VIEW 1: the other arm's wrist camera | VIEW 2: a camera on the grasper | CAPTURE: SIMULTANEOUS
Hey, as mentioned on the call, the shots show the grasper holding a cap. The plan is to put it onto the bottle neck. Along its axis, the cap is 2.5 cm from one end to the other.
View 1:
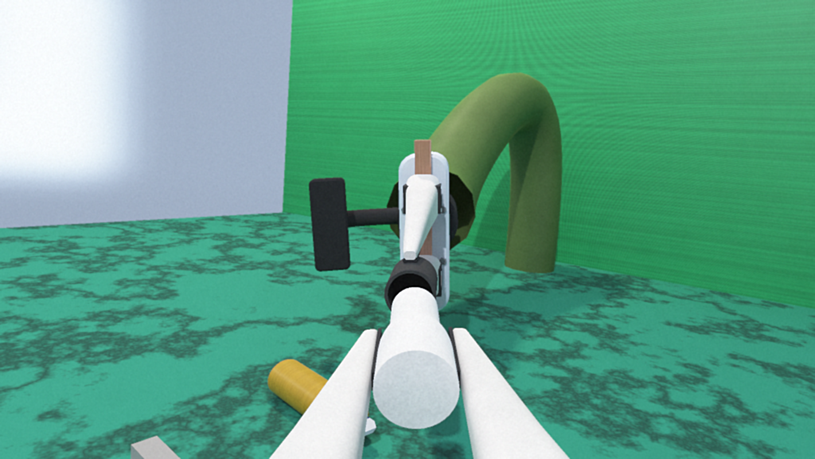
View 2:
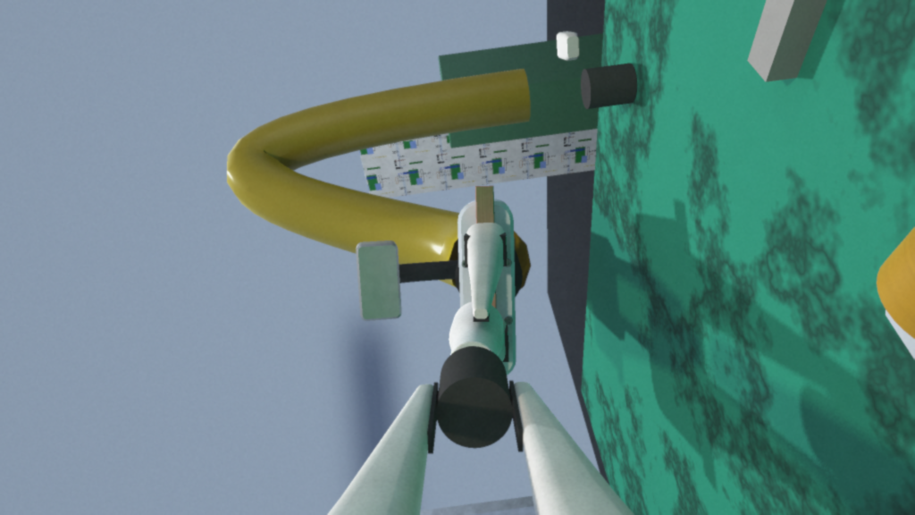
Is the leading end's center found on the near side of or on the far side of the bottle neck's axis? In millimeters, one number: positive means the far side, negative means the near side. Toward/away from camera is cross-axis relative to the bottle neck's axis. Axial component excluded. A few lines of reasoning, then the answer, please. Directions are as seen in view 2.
View 2: leading end at (473, 377), bottle neck at (472, 365)
View 1: leading end at (410, 295), bottle neck at (414, 309)
Let g be the gap along the axis, d the offset away from view 2's camera, and s the offset to the right in view 2
s ≈ 0.7 mm
In view 2 it looks 3.7 mm out along the axis: 0.31 g + 0.95 d - 0.01 s = 3.7
In view 1 it looks -1.7 mm across the axis (right is positive): 0.99 d + 0.15 s = -1.7
Solving: g = 17.5 mm, d = -1.8 mm
So: -1.8

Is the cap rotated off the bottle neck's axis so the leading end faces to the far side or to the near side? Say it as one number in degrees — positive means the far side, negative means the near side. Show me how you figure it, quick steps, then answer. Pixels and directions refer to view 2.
Leading end at (473, 377)
20 mm back along its center line: (474, 405)
If it were straight, that would be at (470, 400)
The difference has a component of 4.4 px to the far side
At about 3.41 px/mm, that's 4.4 / 3.41 = 1.3 mm
Its back end leans asin(1.3 / 20) = 4° that way, so its leading end points to the near side
So: -4

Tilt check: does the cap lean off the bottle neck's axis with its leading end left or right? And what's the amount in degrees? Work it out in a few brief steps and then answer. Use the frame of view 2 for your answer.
Leading end at (473, 377)
20 mm back along its center line: (474, 405)
If it were straight, that would be at (470, 400)
The difference has a component of 4.3 px right
At about 3.56 px/mm, that's 4.3 / 3.56 = 1.2 mm
Its back end leans asin(1.2 / 20) = 3° that way, so its leading end points left
So: Left, 3°
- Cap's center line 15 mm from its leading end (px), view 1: (412, 284)
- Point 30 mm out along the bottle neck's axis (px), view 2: (468, 396)
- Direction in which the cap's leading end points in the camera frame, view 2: [0.02, -0.20, 0.98]
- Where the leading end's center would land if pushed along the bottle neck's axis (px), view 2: (475, 360)
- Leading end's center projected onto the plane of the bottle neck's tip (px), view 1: (410, 311)

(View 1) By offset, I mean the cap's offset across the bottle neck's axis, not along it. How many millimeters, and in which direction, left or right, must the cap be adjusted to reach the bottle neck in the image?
1.7 mm, right

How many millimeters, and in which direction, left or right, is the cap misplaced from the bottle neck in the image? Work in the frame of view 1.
1.7 mm, left
